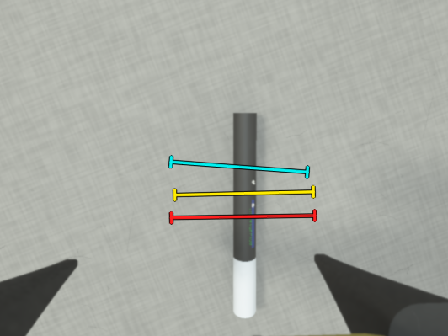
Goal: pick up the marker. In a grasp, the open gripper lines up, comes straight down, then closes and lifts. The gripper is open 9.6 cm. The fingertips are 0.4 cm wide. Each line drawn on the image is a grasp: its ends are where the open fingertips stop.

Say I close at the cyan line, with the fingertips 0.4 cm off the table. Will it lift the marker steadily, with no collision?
Yes
